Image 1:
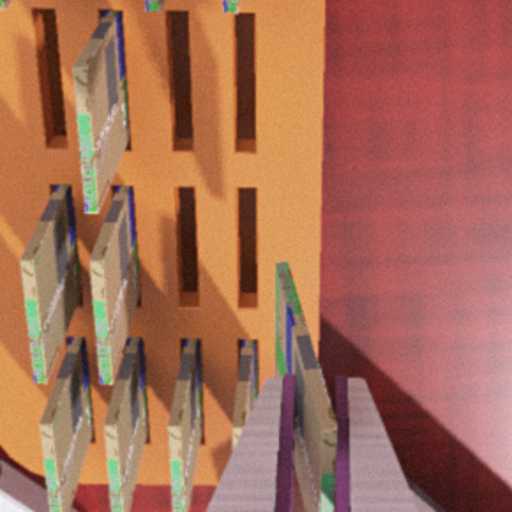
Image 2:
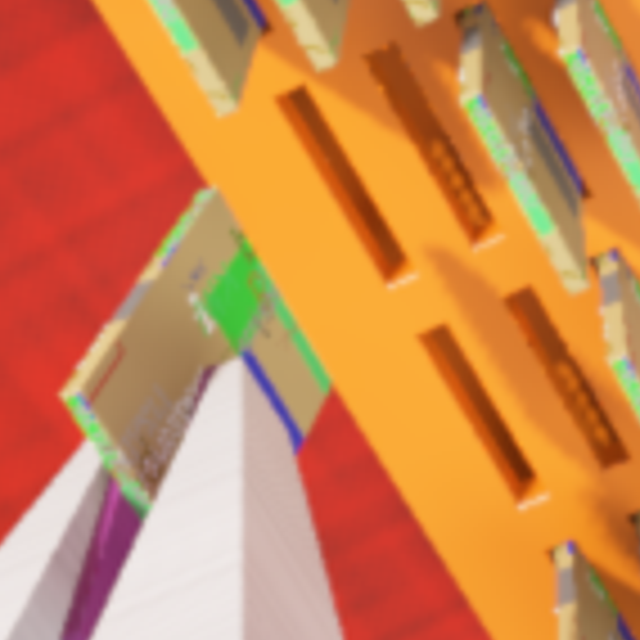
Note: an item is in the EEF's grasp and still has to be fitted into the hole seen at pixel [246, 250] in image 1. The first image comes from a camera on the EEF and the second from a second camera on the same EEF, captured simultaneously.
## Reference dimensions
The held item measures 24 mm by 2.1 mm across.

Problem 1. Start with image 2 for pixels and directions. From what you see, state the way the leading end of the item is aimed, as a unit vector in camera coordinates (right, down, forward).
[0.20, -0.39, 0.90]

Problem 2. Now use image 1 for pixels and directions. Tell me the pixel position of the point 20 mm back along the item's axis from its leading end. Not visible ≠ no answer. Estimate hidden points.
[307, 422]

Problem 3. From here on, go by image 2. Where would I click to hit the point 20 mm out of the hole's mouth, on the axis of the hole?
[331, 286]

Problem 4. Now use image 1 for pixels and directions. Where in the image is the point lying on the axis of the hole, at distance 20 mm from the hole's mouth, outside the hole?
[235, 330]

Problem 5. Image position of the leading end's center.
[281, 321]

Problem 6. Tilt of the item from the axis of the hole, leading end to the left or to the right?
left

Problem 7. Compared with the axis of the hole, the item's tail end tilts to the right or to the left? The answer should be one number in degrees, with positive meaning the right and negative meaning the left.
14

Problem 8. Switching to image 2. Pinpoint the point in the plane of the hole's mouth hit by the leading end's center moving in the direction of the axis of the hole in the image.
[285, 205]

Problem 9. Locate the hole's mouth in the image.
[347, 188]

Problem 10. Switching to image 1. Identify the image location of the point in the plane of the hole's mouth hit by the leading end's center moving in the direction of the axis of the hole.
[285, 256]

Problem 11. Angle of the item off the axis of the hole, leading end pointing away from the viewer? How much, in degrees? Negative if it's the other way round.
-1

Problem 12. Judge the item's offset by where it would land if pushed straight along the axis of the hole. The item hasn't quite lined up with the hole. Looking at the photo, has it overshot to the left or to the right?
It has overshot to the right.

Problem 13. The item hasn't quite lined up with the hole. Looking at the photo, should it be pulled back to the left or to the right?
It should be pulled back to the left.

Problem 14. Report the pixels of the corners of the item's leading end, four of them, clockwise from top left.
[274, 261], [288, 259], [287, 376], [274, 378]

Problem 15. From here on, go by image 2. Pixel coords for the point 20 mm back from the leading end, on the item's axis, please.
[194, 414]

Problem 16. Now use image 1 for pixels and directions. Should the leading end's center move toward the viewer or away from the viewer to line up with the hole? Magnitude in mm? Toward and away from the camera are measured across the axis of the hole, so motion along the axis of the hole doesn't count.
0.5 mm toward

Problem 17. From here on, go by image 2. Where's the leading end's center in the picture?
[268, 286]

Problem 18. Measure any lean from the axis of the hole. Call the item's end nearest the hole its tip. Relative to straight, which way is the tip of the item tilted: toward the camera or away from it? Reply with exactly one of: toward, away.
toward

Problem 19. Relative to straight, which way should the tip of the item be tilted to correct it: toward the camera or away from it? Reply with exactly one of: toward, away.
away
